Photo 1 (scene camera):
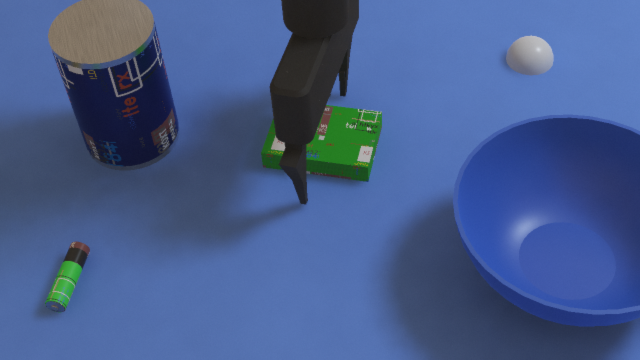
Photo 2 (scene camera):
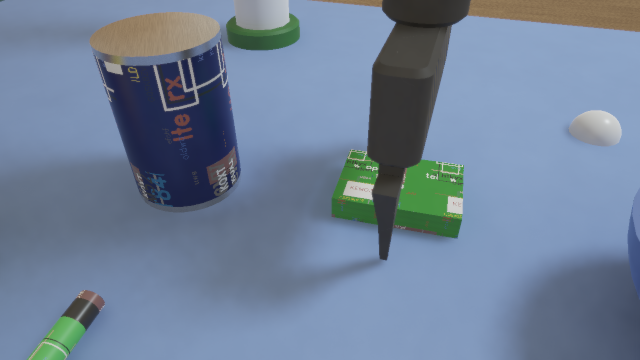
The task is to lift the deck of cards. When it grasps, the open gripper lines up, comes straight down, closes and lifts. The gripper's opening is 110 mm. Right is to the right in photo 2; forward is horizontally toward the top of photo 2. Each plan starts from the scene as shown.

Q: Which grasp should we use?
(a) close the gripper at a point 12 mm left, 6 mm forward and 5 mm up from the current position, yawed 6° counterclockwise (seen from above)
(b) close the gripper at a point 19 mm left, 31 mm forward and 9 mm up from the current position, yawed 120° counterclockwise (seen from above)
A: (a)

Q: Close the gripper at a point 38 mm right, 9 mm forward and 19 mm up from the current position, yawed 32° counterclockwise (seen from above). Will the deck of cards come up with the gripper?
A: No

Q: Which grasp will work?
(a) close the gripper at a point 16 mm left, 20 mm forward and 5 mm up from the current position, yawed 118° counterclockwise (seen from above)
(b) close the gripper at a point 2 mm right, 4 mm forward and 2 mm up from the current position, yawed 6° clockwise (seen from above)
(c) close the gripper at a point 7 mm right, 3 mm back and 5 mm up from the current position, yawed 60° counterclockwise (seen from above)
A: (b)

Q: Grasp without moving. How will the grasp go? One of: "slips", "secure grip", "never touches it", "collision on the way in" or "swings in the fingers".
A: secure grip

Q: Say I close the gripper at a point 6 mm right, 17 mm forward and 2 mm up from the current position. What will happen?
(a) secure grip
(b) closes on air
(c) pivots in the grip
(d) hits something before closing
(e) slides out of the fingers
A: a

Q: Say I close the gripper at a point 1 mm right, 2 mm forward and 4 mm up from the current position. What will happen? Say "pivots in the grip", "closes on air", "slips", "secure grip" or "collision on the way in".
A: secure grip

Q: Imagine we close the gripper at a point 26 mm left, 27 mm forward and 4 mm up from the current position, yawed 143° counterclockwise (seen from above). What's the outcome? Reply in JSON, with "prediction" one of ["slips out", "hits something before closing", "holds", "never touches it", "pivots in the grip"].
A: {"prediction": "slips out"}

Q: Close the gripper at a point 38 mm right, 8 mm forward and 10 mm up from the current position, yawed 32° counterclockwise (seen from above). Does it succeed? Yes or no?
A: No

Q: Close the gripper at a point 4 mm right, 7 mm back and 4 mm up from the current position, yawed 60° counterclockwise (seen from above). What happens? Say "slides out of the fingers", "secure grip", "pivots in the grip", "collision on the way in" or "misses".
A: collision on the way in

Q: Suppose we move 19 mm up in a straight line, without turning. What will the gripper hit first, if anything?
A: Nothing

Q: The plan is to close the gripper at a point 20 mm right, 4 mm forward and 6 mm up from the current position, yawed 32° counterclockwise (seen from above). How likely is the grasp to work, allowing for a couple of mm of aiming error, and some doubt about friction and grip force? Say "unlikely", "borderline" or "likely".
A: borderline

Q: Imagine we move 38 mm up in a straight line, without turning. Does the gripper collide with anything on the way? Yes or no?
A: No
